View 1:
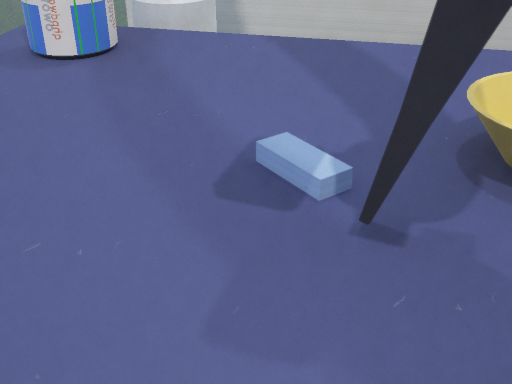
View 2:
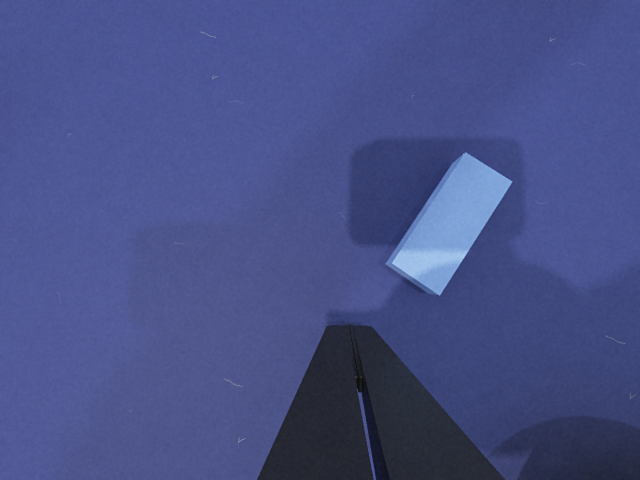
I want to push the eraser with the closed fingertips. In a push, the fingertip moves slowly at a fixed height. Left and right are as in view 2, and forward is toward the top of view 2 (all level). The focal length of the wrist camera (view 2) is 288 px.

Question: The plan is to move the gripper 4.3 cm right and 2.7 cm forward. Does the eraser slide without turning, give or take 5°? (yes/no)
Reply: no

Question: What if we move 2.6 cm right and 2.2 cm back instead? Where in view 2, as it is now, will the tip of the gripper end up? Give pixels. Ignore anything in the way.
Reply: (417, 388)

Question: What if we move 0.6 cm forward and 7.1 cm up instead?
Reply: (388, 383)
